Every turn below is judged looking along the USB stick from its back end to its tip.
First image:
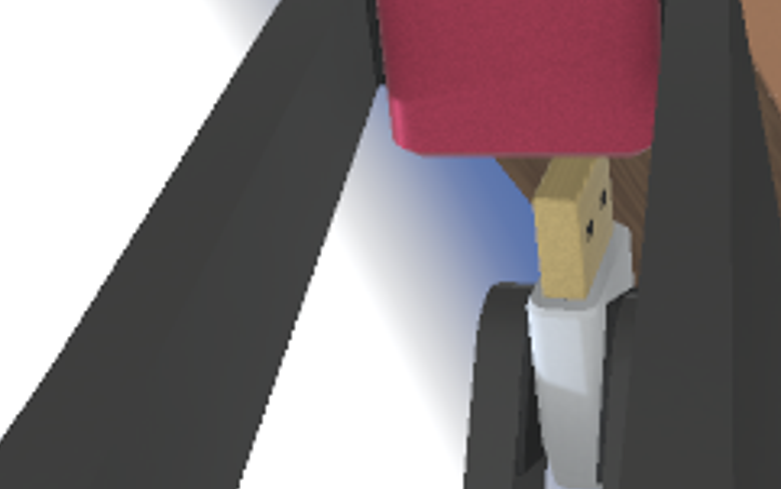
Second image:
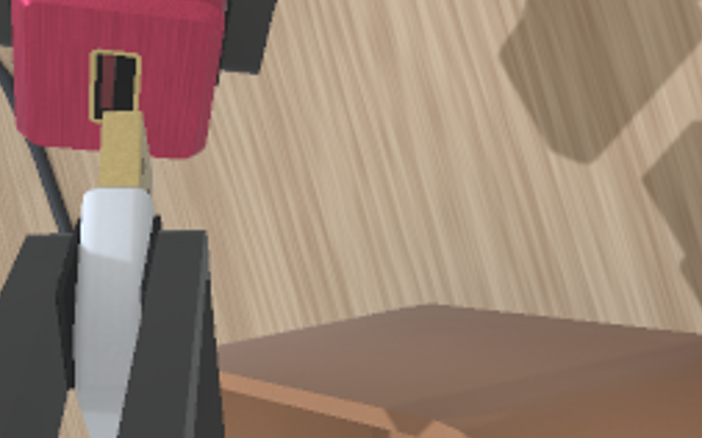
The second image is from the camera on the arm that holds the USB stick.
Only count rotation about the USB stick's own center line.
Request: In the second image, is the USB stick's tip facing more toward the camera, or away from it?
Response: away
